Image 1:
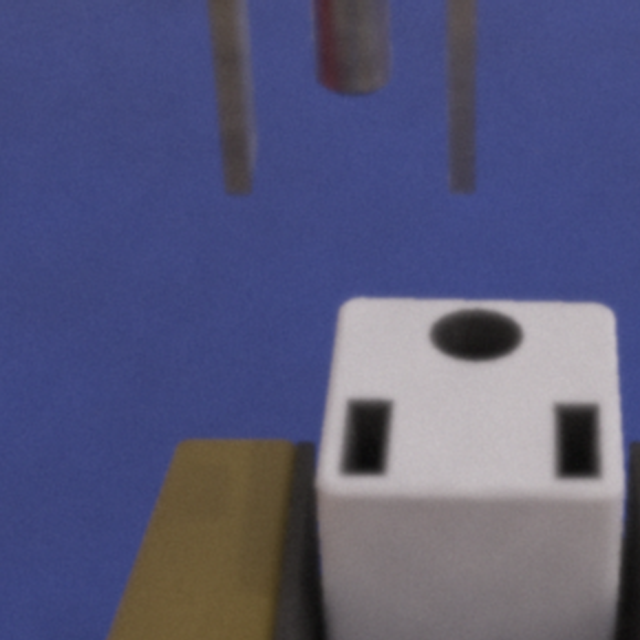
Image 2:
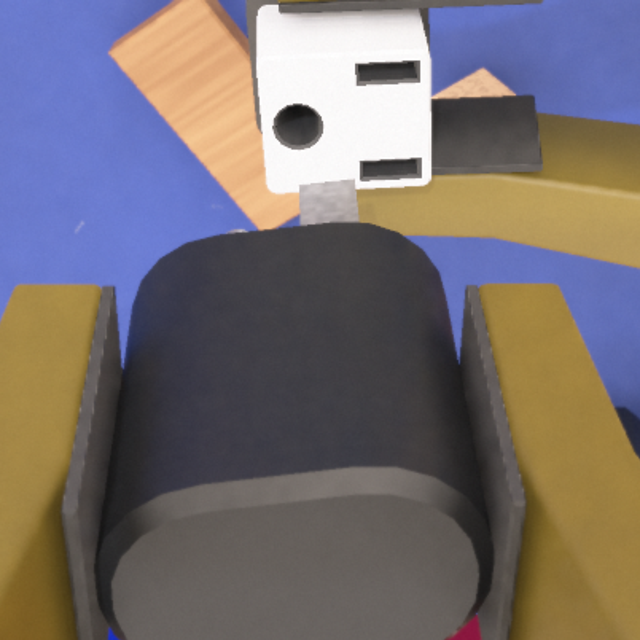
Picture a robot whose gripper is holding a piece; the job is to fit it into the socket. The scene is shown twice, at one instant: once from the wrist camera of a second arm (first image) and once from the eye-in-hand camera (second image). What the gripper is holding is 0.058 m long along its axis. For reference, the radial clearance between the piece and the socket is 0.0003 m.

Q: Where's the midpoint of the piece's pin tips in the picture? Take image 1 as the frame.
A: [353, 128]
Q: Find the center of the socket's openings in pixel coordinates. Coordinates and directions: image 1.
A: [474, 388]
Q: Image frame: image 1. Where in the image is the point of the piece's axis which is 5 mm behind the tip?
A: [349, 52]
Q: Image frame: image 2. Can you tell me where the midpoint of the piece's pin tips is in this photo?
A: [289, 239]
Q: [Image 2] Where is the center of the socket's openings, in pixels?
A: [347, 124]
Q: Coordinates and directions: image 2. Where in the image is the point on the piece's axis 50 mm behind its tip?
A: [296, 530]
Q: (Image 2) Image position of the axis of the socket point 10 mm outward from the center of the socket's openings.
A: [350, 162]
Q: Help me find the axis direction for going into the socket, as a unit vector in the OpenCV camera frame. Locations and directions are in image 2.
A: [-0.09, -0.59, 0.80]
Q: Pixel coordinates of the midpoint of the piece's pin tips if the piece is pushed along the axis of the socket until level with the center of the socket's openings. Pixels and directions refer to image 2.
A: [288, 183]
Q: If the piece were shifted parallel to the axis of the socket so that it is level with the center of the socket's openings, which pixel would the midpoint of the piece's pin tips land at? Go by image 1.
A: [361, 317]
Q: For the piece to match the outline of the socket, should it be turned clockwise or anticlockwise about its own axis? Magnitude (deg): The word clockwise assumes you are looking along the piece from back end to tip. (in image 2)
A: clockwise, 4°
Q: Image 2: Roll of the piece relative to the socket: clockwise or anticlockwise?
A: anticlockwise
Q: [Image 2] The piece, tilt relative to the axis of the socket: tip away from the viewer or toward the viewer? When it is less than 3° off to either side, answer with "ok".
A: ok
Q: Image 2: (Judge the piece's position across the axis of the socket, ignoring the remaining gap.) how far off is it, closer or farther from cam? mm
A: farther, 8 mm
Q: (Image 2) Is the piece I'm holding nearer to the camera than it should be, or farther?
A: It's farther than it should be.
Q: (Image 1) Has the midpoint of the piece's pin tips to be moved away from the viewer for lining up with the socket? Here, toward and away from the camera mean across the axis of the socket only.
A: no
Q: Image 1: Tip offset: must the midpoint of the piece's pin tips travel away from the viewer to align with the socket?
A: no
